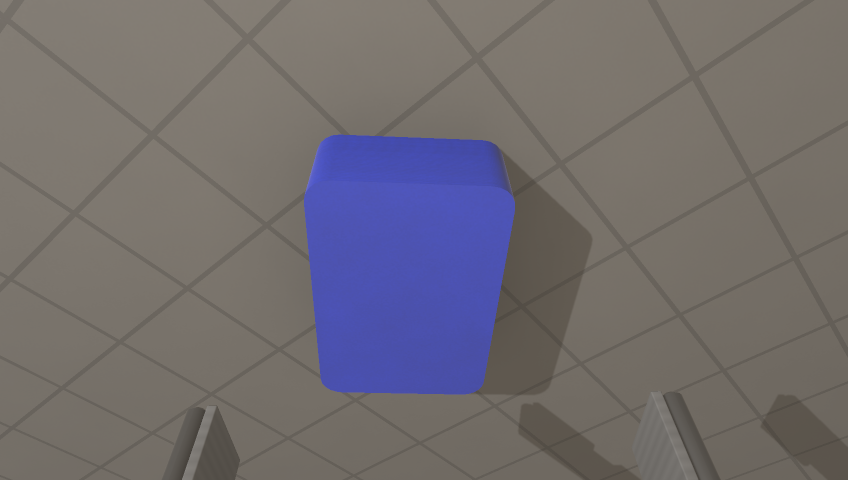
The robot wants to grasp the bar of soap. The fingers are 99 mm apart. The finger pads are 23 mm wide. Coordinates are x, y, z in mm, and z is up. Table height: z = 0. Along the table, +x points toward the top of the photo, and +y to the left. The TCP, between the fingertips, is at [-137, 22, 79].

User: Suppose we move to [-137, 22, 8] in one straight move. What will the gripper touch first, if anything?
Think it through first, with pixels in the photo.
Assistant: Path of the gripper's tip: [434, 426] to [428, 245]
Height above the table: 79 mm to 8 mm
Nothing is in the way.
Answer: Nothing

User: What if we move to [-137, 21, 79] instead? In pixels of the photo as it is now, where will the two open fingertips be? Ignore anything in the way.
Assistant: [233, 432] and [643, 419]

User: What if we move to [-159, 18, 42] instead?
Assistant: [284, 370] and [596, 360]
